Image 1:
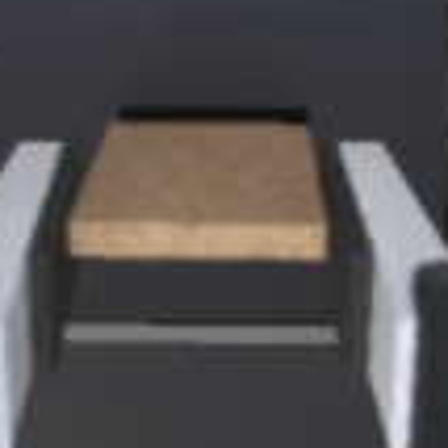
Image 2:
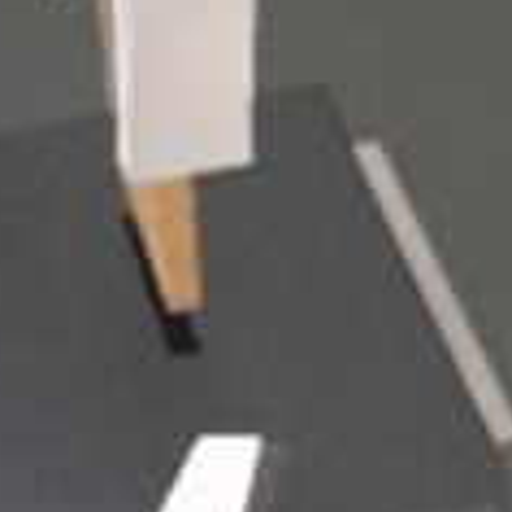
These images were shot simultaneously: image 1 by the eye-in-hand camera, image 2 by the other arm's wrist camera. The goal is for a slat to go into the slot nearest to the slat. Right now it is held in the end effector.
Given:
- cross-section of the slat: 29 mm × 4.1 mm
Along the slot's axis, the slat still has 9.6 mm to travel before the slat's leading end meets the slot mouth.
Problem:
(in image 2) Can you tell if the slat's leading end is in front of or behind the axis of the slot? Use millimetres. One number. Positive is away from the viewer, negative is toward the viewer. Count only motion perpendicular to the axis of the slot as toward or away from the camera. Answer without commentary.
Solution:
-0.9
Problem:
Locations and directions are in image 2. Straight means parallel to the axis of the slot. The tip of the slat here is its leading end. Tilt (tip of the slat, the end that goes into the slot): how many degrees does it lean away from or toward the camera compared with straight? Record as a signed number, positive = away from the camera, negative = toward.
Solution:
2°
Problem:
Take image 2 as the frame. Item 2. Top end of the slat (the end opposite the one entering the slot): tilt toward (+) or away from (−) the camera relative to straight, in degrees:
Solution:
2°
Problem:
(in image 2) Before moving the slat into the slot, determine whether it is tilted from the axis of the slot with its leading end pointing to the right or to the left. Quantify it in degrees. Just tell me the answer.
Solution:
right, 2°
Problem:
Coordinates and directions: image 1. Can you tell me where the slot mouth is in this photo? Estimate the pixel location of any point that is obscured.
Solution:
(213, 121)
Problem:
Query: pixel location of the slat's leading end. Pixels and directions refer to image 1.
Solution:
(208, 137)
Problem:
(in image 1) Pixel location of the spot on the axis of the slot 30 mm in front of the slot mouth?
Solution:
(216, 183)
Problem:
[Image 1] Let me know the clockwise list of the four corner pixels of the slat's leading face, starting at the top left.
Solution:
(111, 122), (306, 124), (306, 151), (111, 149)
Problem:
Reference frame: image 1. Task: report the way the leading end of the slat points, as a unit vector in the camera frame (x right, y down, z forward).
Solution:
[0.03, -0.19, 0.98]
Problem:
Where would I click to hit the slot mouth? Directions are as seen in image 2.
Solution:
(160, 280)
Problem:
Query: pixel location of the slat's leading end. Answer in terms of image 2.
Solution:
(157, 233)
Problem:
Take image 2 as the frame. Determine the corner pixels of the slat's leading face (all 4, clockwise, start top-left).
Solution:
(118, 165), (146, 159), (200, 305), (169, 312)
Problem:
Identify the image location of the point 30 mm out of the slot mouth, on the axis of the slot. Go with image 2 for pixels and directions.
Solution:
(155, 109)
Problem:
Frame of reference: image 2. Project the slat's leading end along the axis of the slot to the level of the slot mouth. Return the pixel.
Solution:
(159, 284)
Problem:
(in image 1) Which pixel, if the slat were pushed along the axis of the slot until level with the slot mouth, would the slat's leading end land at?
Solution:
(208, 119)
